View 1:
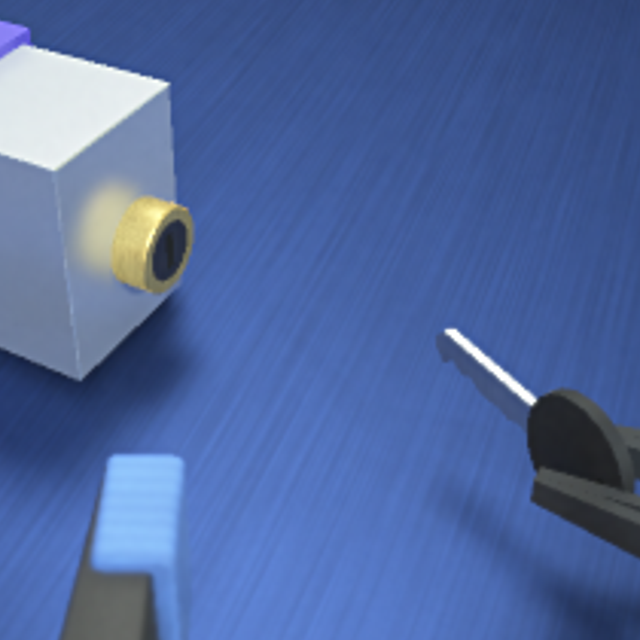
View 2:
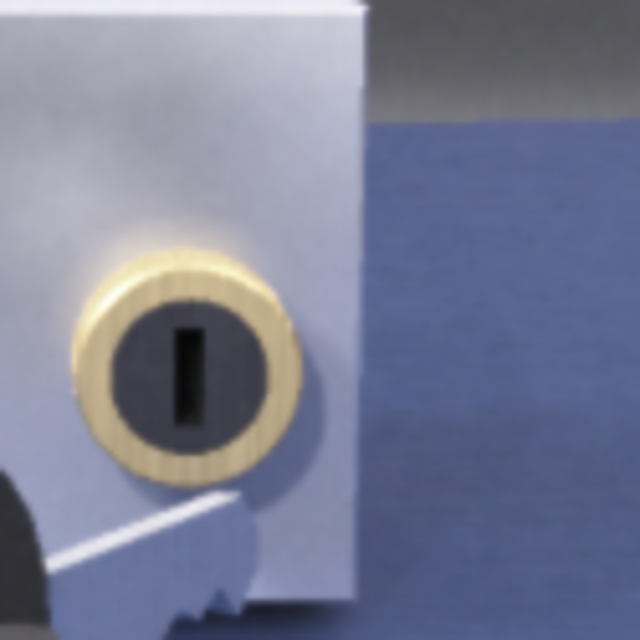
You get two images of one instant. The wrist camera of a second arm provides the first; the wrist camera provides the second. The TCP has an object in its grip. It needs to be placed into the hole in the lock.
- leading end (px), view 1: (439,338)
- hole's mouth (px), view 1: (170,250)
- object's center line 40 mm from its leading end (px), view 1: (566,449)
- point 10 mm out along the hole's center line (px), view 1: (208,263)
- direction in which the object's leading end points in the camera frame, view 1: [-0.52, -0.45, 0.73]
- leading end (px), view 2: (246,546)
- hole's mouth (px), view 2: (189,377)
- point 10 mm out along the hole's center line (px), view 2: (196,399)
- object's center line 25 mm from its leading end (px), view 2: (70,623)
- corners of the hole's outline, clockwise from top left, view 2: (174,327), (204,327), (203,427), (173,427)
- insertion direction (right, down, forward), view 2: [0.00, -0.18, 0.98]
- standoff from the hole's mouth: 65.4 mm
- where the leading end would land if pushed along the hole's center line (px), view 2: (184,367)
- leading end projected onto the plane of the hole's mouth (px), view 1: (168,248)

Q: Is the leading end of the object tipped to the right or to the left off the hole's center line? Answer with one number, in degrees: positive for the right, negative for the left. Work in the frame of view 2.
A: 29.9

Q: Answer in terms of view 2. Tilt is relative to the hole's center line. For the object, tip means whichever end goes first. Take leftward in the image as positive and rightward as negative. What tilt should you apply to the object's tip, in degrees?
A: 29.9°

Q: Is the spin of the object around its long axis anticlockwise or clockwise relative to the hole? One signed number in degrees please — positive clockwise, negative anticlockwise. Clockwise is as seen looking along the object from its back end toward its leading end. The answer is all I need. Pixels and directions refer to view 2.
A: 0.0
